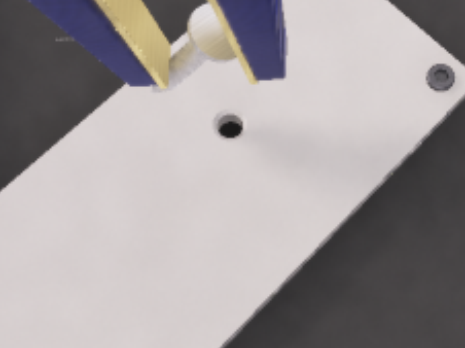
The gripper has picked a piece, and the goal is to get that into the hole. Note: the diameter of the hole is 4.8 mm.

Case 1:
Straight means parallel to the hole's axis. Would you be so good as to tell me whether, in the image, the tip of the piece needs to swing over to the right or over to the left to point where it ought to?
It needs to swing 28° over to the right.
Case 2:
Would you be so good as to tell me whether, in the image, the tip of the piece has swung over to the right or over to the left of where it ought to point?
It has swung 28° over to the left.
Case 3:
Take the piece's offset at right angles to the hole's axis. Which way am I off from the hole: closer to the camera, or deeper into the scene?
Deeper into the scene.
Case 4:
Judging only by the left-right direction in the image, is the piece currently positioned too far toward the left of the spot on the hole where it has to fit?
Yes
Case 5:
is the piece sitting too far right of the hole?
no
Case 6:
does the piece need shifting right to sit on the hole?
yes
